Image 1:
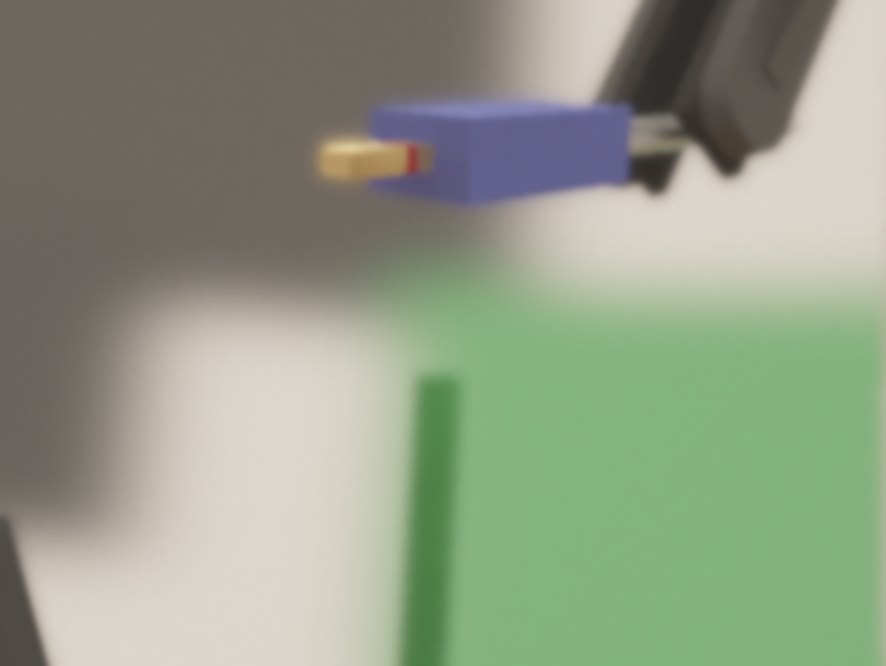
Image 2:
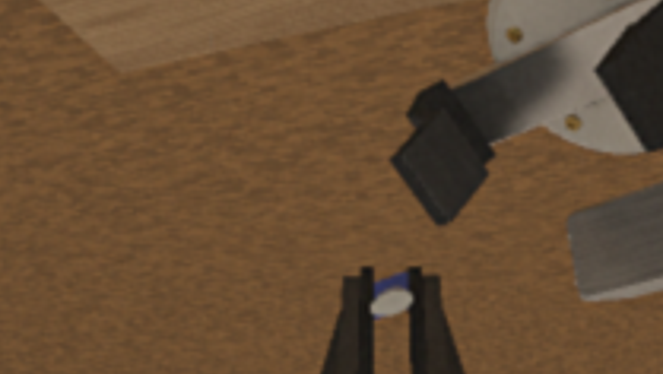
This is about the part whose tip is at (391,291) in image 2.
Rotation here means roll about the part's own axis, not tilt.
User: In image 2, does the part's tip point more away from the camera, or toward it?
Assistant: Away
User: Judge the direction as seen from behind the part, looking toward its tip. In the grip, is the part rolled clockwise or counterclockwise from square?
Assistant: Counterclockwise
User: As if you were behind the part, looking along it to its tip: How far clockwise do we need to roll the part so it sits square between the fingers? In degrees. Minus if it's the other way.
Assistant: 18
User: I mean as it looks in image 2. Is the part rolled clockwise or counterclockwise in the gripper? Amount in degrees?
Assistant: 18° counterclockwise
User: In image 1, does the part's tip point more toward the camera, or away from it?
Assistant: Toward
